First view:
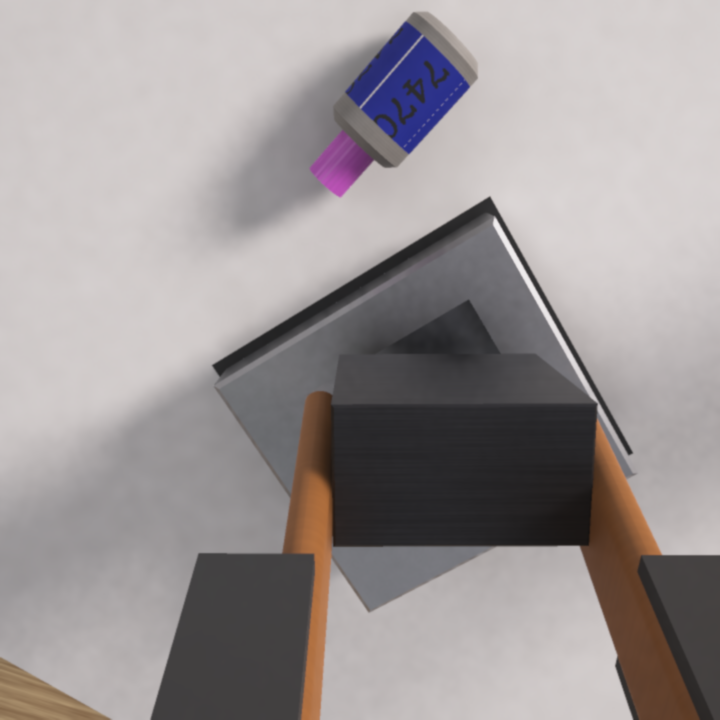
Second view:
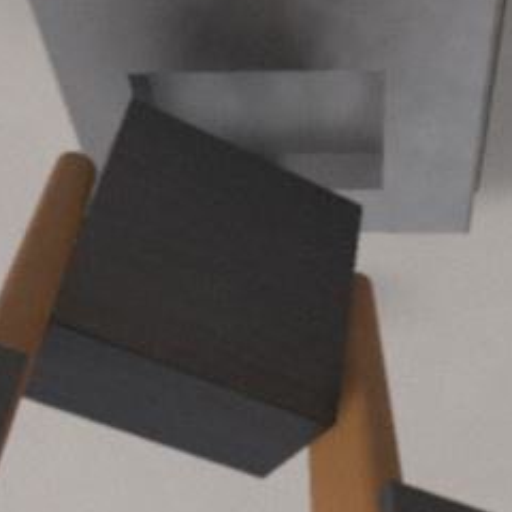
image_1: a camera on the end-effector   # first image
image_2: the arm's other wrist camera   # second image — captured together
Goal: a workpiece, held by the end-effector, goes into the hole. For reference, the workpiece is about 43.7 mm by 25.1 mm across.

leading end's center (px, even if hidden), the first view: (436, 408)
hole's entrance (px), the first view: (414, 395)
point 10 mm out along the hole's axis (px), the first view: (416, 408)
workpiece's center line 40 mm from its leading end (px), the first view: (458, 466)
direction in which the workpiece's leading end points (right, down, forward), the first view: [0.00, -0.20, 0.98]
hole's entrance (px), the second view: (261, 135)
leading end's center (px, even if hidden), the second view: (225, 194)
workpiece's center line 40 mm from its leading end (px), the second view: (177, 381)
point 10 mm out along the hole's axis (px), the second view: (256, 169)
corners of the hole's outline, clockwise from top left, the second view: (126, 73), (385, 70), (382, 190), (158, 189)
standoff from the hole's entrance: 16.8 mm
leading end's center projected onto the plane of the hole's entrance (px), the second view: (236, 134)
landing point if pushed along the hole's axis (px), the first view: (431, 386)

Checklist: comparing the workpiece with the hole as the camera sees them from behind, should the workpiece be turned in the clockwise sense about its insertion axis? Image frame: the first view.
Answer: No

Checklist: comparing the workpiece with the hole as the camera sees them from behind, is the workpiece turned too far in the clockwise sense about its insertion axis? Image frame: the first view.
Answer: Yes

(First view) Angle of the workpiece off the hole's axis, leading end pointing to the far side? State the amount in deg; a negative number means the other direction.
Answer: +3

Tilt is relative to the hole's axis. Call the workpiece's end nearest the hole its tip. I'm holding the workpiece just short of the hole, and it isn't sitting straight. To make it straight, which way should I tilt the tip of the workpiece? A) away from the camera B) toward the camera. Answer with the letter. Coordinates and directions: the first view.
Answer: B

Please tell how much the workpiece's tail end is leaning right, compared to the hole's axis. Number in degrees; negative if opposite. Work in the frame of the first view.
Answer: +2

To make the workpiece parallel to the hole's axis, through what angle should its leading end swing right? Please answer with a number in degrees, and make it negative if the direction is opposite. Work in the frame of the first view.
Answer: +2

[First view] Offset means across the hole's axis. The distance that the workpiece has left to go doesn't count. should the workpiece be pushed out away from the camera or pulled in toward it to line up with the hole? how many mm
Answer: pushed out away from the camera, 1.6 mm

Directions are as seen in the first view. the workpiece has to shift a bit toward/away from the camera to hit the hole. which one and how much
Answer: away, 1.6 mm
